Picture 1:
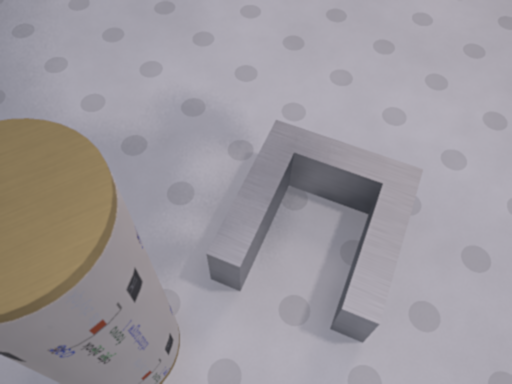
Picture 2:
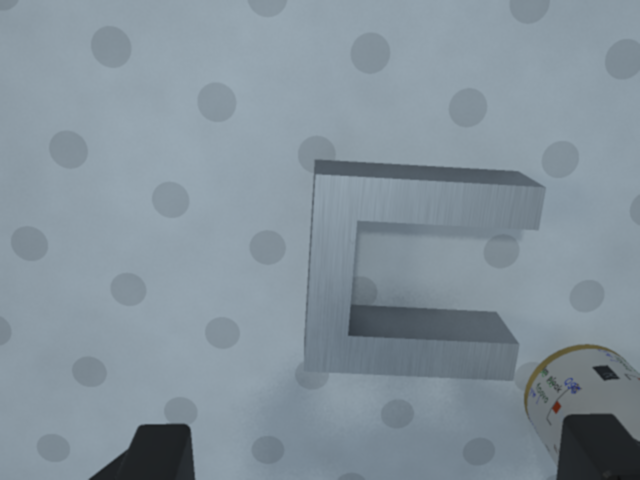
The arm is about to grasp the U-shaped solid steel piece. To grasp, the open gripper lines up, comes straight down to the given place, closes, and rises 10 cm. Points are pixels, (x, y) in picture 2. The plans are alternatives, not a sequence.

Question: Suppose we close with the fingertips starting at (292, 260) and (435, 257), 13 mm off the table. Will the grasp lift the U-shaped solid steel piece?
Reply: Yes.

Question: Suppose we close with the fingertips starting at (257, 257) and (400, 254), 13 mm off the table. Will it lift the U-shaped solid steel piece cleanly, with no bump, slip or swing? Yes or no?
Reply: Yes

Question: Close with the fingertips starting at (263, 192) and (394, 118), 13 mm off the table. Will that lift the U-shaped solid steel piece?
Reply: No

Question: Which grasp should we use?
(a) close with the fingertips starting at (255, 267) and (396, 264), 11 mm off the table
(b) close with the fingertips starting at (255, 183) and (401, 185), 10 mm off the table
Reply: (a)

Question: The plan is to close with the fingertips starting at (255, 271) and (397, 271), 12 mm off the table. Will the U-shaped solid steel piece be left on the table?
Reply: No.

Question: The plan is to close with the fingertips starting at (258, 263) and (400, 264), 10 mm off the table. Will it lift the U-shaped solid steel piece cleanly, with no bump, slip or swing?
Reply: Yes

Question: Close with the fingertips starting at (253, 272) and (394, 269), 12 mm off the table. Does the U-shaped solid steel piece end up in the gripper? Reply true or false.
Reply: true
